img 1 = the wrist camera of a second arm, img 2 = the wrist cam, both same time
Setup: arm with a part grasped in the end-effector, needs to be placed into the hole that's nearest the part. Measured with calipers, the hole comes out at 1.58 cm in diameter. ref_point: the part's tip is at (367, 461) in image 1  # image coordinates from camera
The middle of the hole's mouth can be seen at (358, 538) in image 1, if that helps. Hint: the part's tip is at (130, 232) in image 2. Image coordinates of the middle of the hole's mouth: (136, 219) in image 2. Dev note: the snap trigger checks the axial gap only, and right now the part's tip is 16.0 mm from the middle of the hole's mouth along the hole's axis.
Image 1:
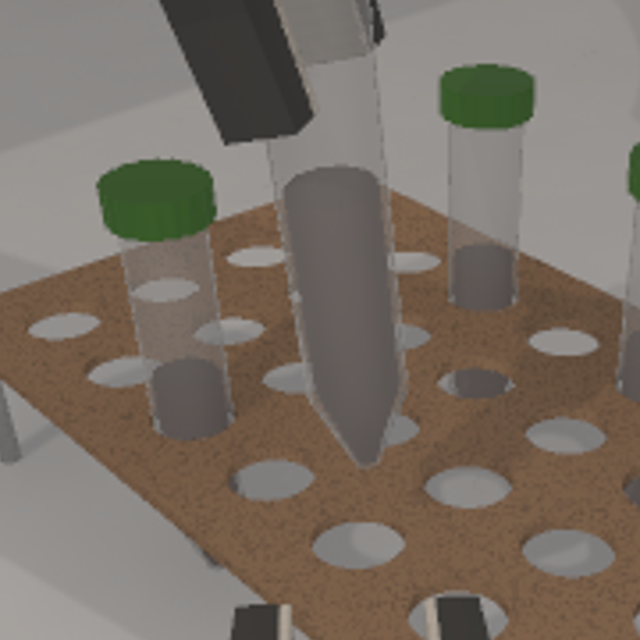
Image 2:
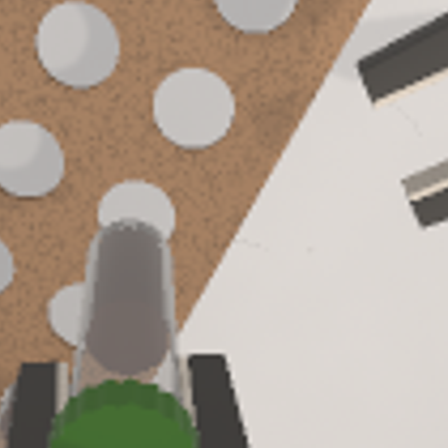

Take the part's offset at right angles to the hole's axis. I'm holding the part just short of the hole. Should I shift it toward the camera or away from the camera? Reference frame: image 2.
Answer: I should shift it away from the camera.
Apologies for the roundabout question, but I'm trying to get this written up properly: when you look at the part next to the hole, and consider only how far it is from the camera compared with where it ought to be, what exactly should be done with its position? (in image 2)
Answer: Move it farther from the camera
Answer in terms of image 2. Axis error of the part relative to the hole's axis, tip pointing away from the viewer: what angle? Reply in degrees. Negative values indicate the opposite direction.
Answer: -1.2
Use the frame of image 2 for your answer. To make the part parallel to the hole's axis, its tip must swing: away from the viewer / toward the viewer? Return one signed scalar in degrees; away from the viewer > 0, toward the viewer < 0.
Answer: 1.2
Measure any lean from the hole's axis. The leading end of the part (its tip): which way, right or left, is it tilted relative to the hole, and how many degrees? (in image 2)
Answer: Left, 4.3°
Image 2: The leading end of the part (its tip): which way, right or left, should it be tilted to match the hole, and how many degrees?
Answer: Right, 4.3°
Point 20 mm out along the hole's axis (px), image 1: (351, 436)
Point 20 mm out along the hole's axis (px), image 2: (128, 252)
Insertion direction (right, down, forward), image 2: [0.01, -0.45, 0.89]
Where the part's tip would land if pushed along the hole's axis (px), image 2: (137, 207)
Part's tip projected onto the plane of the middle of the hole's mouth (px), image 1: (371, 542)
